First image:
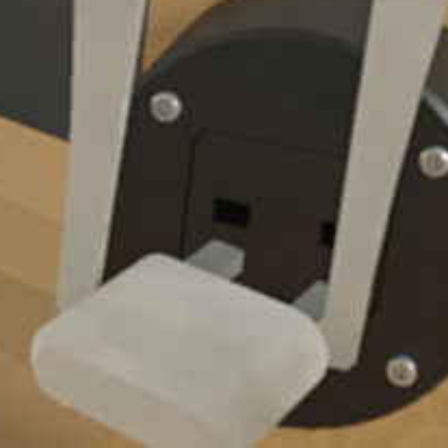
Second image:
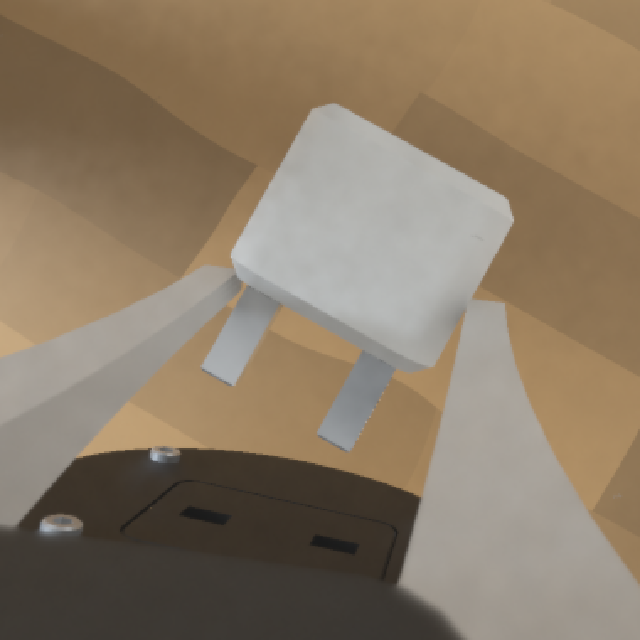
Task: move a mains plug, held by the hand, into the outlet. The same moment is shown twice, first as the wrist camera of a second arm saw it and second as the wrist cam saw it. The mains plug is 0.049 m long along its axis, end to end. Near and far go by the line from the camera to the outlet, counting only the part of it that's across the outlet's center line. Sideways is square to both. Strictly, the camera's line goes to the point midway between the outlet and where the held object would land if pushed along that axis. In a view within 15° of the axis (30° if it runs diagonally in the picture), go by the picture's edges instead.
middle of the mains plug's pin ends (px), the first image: (280, 274)
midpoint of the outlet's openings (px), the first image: (285, 224)
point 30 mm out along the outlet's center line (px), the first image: (249, 299)
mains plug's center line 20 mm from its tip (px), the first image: (223, 321)
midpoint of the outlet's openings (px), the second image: (270, 529)
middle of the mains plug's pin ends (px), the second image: (276, 409)
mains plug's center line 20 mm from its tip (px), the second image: (335, 304)
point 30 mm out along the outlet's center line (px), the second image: (308, 351)
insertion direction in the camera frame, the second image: [-0.21, 0.98, -0.04]
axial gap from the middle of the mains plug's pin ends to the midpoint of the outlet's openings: 1.95 cm
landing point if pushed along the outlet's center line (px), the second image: (251, 525)
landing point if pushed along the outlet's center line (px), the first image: (301, 228)

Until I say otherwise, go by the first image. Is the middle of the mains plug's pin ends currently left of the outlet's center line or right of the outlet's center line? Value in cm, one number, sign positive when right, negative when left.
0.31
